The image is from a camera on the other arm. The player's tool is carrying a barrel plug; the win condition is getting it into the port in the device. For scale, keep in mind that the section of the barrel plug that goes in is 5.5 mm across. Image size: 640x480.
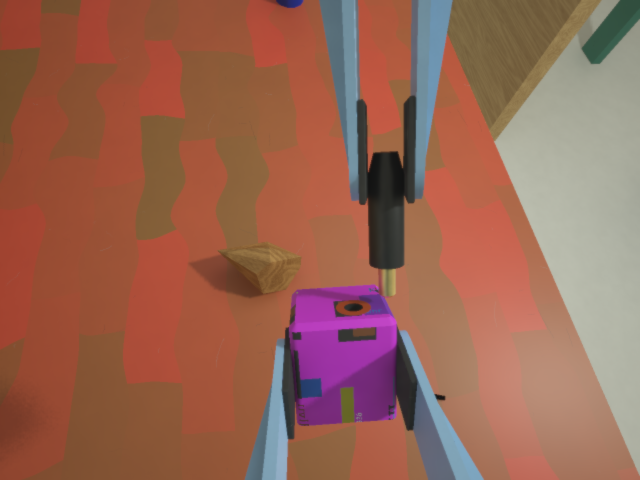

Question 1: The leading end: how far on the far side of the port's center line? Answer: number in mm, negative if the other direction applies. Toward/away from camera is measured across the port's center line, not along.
+2.4
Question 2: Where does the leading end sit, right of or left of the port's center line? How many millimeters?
right, 11.0 mm
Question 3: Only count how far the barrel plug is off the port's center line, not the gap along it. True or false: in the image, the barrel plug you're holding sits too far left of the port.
False
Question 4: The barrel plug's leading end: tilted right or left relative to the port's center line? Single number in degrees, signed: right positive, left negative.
+0.2
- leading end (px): (387, 295)
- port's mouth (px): (353, 307)
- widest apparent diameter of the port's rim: 19 px
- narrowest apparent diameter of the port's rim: 8 px
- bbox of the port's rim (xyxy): [343, 303, 363, 311]
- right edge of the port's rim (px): (363, 307)
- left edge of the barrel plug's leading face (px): (381, 295)
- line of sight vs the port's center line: 64.1 deg
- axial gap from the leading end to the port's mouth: 3.2 mm
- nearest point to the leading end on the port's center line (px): (353, 298)
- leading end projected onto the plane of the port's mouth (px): (387, 304)
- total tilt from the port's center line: 0.3 deg
